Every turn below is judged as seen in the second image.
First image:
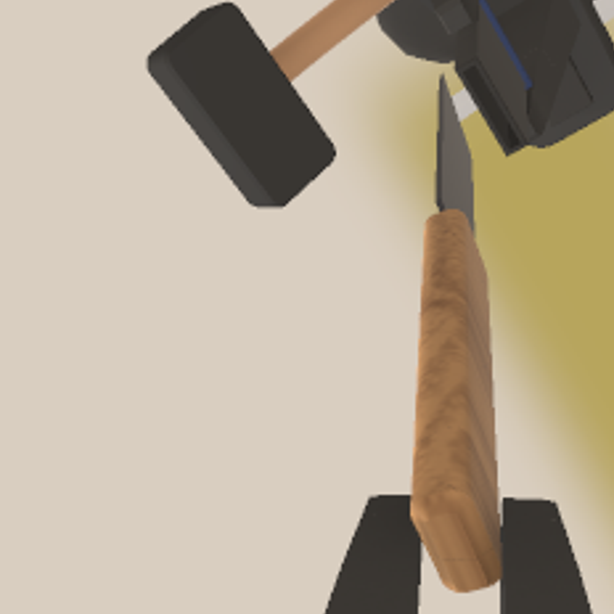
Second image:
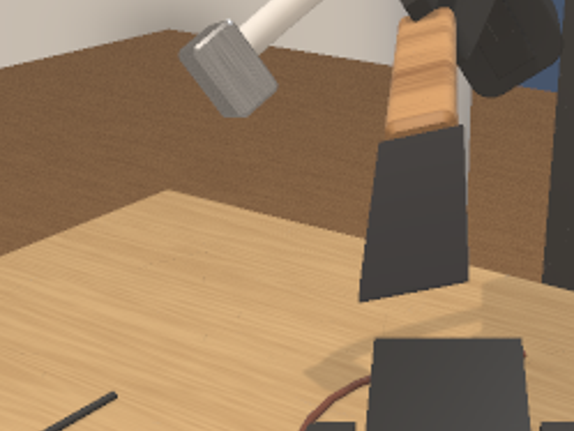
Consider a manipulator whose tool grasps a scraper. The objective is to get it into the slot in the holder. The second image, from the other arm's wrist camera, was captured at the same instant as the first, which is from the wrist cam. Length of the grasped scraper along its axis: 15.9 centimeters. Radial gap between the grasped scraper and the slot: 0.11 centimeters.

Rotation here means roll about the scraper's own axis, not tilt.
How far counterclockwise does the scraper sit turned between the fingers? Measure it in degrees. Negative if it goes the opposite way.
-20.2

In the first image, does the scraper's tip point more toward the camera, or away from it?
Away

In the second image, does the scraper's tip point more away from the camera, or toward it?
Toward
